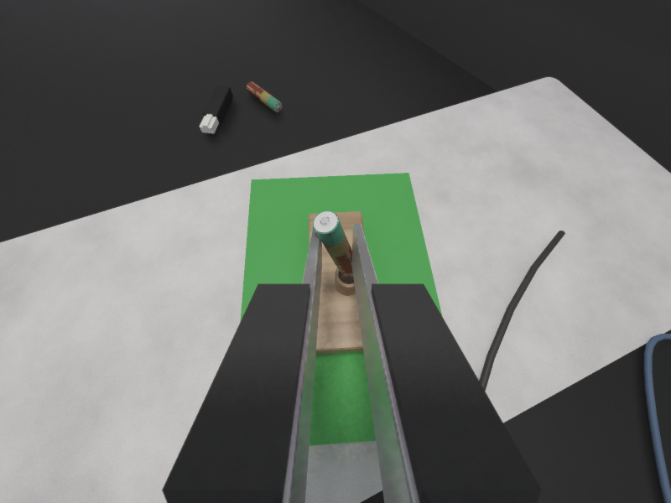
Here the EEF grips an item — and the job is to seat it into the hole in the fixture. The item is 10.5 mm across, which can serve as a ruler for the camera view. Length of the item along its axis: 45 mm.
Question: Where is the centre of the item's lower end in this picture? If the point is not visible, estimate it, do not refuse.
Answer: (347, 264)
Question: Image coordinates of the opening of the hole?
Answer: (348, 274)
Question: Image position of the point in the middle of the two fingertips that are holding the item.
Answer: (337, 245)
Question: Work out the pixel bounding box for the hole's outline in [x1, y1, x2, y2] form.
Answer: [338, 264, 359, 284]
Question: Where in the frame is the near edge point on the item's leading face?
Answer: (346, 273)
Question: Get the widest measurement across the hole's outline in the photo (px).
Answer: 21
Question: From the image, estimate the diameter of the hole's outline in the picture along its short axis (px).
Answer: 19
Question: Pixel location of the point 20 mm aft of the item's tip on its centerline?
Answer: (338, 248)
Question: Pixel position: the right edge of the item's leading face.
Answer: (356, 265)
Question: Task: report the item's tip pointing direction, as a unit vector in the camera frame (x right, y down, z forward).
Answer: [0.24, 0.42, 0.88]
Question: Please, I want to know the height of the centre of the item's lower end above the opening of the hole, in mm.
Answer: 13.2
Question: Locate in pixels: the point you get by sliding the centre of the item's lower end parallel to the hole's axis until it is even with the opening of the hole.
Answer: (345, 274)
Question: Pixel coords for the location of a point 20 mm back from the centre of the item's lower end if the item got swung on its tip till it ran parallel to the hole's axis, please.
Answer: (349, 247)
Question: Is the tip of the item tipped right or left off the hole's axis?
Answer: right
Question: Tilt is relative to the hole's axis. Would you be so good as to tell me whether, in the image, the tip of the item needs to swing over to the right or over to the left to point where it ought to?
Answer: It needs to swing 14° over to the left.
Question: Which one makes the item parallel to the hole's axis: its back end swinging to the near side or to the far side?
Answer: far side
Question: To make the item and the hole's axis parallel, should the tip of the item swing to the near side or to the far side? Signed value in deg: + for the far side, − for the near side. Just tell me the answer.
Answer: -3
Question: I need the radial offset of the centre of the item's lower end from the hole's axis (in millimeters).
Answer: 1.6
